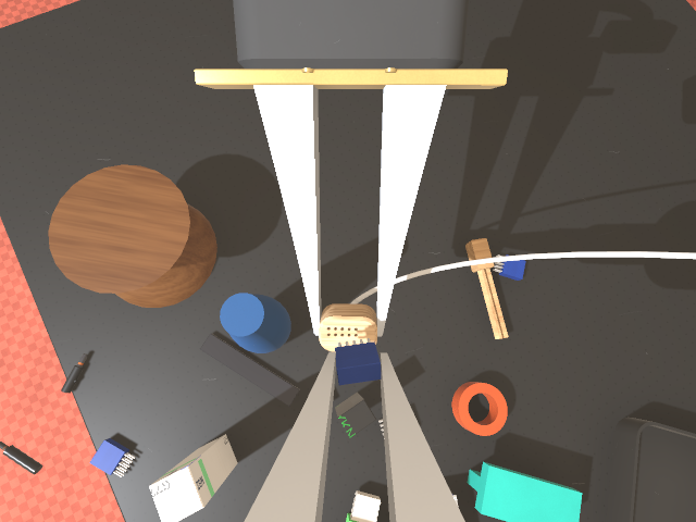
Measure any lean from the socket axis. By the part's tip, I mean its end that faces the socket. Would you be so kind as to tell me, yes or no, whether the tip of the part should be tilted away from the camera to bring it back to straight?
No
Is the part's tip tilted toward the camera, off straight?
No.
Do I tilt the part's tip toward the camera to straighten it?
Yes.
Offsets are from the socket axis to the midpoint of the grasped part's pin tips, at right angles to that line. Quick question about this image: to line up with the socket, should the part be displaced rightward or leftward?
It should be displaced leftward.
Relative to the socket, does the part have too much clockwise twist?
No.
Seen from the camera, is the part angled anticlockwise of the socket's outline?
Yes
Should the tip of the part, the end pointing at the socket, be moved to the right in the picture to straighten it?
Yes
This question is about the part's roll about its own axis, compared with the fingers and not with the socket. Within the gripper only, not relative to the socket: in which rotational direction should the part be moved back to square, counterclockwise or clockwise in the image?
Clockwise
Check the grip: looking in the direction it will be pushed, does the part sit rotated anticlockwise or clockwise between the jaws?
It sits rotated anticlockwise between the jaws.
